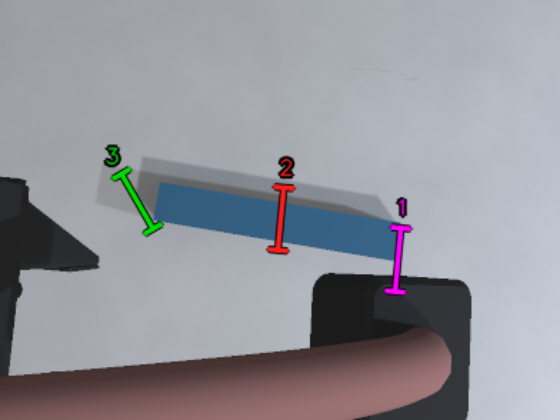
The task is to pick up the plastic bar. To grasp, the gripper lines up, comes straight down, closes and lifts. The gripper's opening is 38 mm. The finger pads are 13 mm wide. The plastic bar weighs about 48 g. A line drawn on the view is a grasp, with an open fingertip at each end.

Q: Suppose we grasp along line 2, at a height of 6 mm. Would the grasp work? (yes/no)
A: yes
